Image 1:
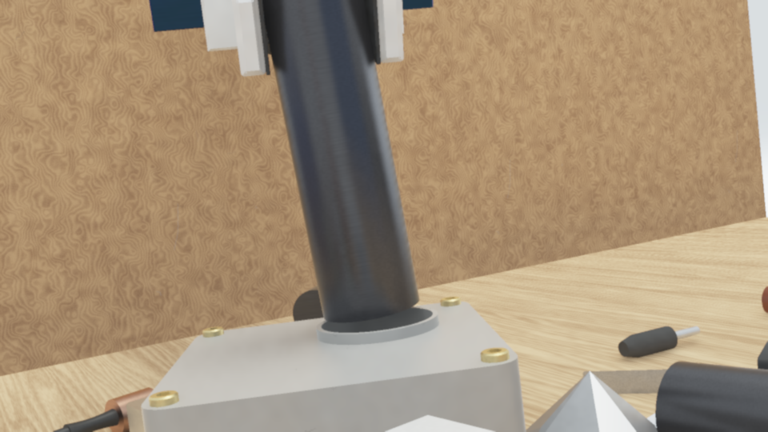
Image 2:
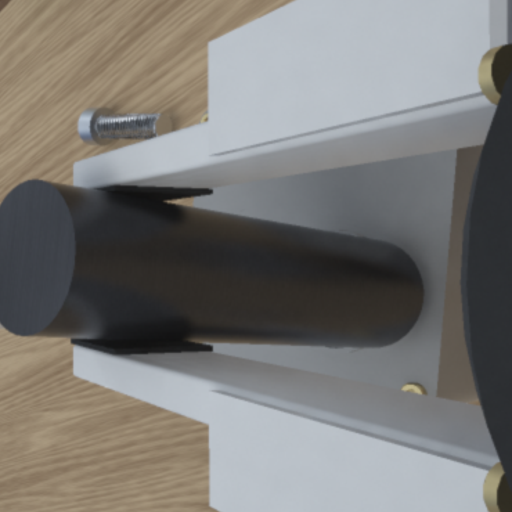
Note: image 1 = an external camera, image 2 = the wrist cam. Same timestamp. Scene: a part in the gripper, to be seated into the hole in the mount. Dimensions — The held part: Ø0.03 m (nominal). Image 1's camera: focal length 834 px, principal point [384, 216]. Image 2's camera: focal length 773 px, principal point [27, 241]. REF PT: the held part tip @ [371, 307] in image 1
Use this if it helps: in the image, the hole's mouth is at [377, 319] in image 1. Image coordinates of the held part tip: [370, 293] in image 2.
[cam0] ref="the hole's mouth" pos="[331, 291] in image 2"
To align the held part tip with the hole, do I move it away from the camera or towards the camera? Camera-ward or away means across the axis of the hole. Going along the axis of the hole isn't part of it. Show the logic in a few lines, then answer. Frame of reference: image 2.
Image 2: tip at [370, 293], hole at [331, 291]
Image 1: tip at [371, 307], hole at [377, 319]
Let g be the gap along the axis, d the offset away from image 2's camera, and s the offset downward in image 2
s ≈ 1.0 mm
In image 2 it looks -9.9 mm out along the axis: 0.52 g + 0.85 d = -9.9
In image 1 it looks 3.7 mm out along the axis: 0.98 g - 0.19 d + 0.03 s = 3.7
Solving: g = 1.3 mm, d = -12.5 mm
Answer: Away
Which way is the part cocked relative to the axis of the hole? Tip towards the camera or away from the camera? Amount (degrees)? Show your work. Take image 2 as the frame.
If it were straight, the part would be seen about 29° from end-on
It's seen about 31° from end-on
Its rear end leans 31 - 29 = 2° away from the camera, so its tip points towards the camera
Answer: 2° towards
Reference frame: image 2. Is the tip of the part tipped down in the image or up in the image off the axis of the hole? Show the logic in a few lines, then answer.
Tip at [370, 293]
50 mm back along its center line: [252, 281]
If it were straight, that would be at [258, 296]
The difference has a component of 15.9 px up in the image
At about 4.2 px/mm, that's 15.9 / 4.2 = 3.8 mm
Its rear end leans asin(3.8 / 50) = 4° that way, so its tip points down in the image
Answer: Down
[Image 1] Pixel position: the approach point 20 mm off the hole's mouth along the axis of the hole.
[368, 251]
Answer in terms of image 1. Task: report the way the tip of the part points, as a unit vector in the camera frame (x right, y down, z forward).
[0.18, 0.98, 0.12]
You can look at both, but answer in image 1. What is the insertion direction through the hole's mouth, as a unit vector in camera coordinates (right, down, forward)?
[0.12, 0.99, 0.07]
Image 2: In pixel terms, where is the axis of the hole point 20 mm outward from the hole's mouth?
[290, 292]
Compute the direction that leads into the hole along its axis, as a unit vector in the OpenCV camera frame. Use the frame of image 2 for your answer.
[0.80, 0.02, 0.60]
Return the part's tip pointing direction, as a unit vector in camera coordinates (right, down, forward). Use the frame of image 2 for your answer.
[0.82, 0.10, 0.57]
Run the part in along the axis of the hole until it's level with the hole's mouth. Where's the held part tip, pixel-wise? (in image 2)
[372, 293]
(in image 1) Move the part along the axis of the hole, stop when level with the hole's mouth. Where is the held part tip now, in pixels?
[372, 312]
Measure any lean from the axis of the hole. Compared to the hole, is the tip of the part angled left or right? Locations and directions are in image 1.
Right.
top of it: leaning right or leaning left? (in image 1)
left
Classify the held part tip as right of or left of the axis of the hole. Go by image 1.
Left
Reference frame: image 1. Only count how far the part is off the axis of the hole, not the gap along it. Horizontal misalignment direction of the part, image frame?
left
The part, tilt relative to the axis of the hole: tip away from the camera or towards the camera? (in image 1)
Away
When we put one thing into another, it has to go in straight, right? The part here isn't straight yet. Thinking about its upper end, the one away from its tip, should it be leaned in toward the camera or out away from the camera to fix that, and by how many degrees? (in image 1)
Out away from the camera, 3 degrees.
